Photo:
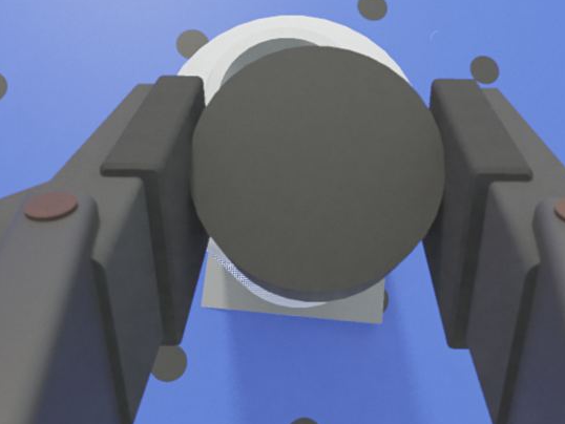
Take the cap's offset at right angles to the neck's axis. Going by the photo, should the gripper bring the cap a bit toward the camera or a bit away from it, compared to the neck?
A bit away from the camera, 16.5 mm.
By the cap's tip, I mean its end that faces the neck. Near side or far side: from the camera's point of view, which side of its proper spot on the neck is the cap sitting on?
Near side
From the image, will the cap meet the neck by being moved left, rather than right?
Yes
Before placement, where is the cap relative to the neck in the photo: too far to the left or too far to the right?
It's too far to the right.
